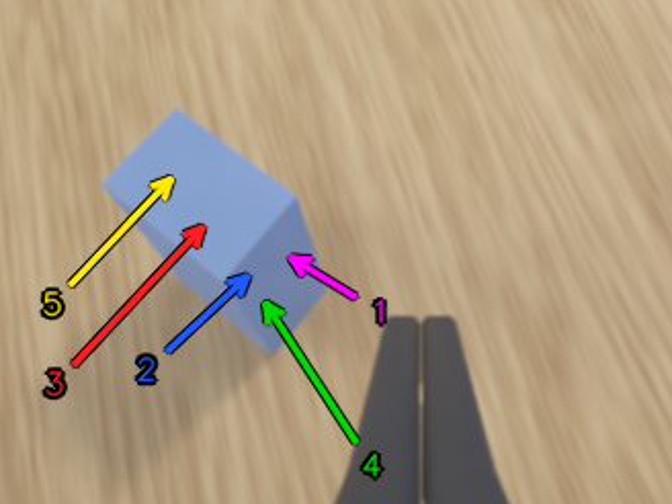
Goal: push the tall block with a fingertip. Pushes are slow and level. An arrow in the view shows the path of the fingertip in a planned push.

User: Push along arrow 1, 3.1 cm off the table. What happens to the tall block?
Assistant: It slides, and turns counterclockwise by about 10° (seen from above).

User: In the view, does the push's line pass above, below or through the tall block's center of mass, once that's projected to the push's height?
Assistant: Above it

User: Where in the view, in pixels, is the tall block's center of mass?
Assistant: (229, 243)

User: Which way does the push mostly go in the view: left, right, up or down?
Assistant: left

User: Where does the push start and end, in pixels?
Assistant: From (354, 296) to (292, 258)
